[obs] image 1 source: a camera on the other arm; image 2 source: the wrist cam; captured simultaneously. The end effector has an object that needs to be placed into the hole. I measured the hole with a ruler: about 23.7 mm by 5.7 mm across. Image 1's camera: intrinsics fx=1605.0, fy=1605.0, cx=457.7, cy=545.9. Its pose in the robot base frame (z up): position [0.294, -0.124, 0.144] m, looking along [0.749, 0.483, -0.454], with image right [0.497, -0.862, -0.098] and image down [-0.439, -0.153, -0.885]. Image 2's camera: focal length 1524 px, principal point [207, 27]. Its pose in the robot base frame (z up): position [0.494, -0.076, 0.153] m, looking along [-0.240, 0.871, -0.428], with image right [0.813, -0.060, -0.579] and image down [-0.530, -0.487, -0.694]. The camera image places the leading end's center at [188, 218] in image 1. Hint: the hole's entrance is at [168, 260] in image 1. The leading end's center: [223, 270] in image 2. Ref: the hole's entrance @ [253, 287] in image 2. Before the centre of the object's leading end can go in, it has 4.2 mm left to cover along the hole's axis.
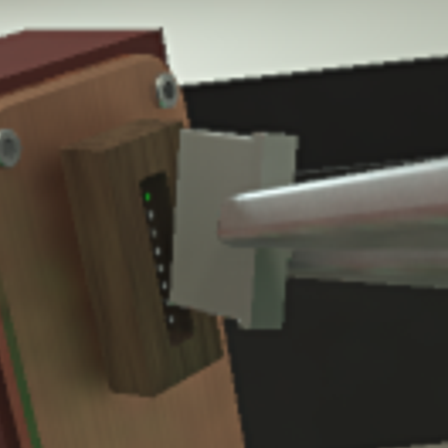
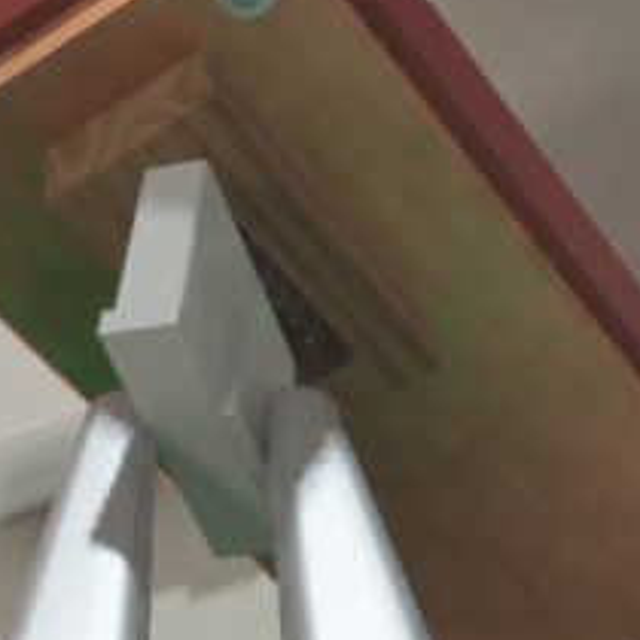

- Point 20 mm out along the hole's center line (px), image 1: [286, 270]
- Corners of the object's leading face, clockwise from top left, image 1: [178, 128], [208, 131], [197, 303], [168, 303]
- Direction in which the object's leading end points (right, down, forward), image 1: [-0.74, -0.24, 0.63]
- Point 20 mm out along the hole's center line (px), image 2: [278, 467]
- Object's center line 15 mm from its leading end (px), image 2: [201, 424]
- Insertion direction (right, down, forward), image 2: [-0.06, -0.49, 0.87]
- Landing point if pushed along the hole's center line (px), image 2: [220, 237]
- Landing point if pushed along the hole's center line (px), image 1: [164, 216]
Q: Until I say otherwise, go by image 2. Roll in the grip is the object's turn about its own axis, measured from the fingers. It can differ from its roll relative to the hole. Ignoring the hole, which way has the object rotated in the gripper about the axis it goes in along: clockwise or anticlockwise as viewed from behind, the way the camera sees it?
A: anticlockwise
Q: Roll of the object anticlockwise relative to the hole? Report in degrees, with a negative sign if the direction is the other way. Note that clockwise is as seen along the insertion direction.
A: -17
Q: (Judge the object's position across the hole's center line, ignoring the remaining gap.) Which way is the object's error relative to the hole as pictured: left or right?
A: Left
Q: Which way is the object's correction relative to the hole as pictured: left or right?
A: Right
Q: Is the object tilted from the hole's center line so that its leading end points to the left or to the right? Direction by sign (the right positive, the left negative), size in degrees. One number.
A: +11
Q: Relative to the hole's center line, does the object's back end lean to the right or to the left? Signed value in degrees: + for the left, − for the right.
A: +11
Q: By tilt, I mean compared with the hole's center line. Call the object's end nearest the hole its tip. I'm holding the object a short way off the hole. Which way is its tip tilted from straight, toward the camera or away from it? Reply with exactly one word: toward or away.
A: toward
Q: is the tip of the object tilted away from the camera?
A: no
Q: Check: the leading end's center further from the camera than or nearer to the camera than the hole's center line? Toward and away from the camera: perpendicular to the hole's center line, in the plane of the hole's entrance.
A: Nearer
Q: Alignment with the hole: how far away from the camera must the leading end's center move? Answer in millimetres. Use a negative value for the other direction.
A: +6
